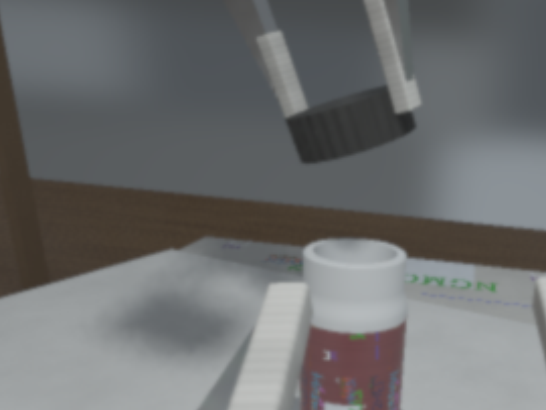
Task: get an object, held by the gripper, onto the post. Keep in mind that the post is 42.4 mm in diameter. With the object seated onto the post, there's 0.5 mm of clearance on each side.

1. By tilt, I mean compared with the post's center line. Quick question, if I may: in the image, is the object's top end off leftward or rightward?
It is off 20° leftward.

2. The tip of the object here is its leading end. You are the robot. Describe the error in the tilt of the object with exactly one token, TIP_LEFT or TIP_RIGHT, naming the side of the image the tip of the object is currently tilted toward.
TIP_RIGHT

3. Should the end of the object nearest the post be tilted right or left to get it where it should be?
left

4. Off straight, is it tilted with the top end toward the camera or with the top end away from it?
Top toward

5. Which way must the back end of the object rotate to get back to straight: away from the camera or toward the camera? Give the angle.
Away from the camera, 3°

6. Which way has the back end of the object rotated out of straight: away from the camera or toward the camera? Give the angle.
Toward the camera, 3°
